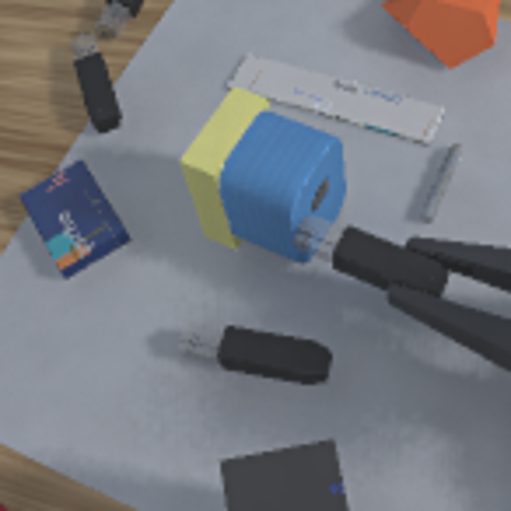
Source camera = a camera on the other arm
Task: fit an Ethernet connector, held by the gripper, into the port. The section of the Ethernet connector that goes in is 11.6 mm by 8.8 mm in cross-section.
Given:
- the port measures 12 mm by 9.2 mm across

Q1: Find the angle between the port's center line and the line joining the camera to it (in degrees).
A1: 72
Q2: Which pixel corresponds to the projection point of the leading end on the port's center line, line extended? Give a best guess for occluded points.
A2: (321, 195)
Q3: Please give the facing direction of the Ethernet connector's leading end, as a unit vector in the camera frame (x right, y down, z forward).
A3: [-0.91, -0.37, 0.20]
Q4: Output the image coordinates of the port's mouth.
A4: (320, 195)
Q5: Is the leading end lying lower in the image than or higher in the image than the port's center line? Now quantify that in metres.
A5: 0.0142 m lower
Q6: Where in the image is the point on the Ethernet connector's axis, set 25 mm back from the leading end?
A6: (366, 257)
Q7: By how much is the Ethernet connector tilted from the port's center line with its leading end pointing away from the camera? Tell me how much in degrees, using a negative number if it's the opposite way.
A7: -2
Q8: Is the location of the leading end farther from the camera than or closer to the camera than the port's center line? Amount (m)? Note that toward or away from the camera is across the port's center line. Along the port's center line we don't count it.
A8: Can't tell exactly from this view: somewhere between 0.0150 m closer and 0.0020 m farther. A closer look or another angle would help.
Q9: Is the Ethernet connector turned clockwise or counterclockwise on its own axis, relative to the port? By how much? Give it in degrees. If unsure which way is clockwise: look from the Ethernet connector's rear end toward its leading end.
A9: Hard to tell from this view: somewhere between 7 deg clockwise and 42 deg counterclockwise. I'd look again from closer, or from another side.
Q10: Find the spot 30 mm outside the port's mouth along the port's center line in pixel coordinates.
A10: (396, 226)
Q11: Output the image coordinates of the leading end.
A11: (301, 230)
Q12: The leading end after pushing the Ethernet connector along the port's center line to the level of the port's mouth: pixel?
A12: (300, 230)
